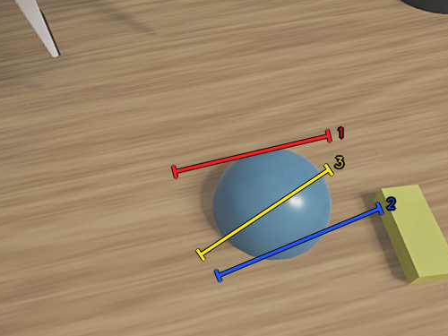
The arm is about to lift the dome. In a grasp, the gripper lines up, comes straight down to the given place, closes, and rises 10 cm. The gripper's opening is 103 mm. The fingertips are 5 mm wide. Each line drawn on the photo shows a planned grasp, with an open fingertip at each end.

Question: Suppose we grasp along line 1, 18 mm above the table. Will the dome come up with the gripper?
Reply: No
